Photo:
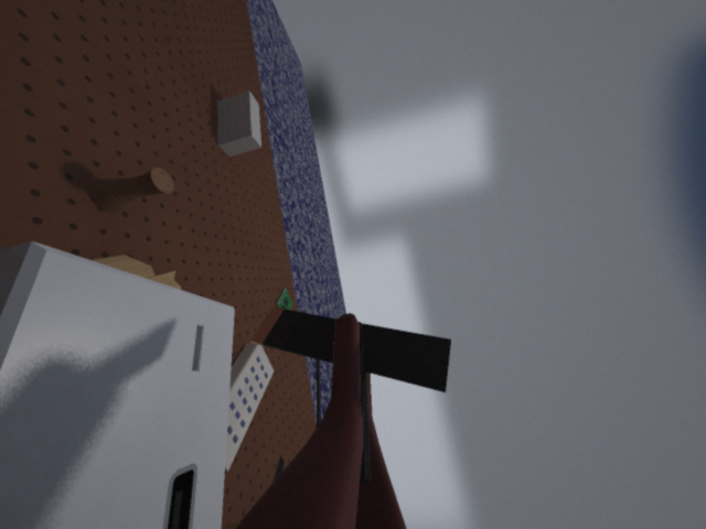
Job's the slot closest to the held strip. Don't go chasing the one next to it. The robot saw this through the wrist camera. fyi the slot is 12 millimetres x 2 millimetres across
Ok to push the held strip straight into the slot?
Not yet. Swing the held strip's tail end 17.5° up in the image and 12.0° away from the camera, pivoting on its leading end. Turn it 25.0° counterclockwise, as seen from its tail end. Move the held strip 3.3 mm down in the image and 0.6 mm toward the camera. Then push it straight in.
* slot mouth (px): (198, 347)
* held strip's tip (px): (262, 323)
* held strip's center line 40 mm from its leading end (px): (412, 356)
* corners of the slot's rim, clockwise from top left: (197, 325), (203, 326), (198, 370), (192, 370)
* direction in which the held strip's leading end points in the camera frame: [-0.91, -0.08, 0.40]
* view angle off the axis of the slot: 48.4°

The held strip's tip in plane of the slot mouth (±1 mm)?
no
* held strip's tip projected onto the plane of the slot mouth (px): (199, 334)
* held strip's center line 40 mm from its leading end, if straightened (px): (412, 297)
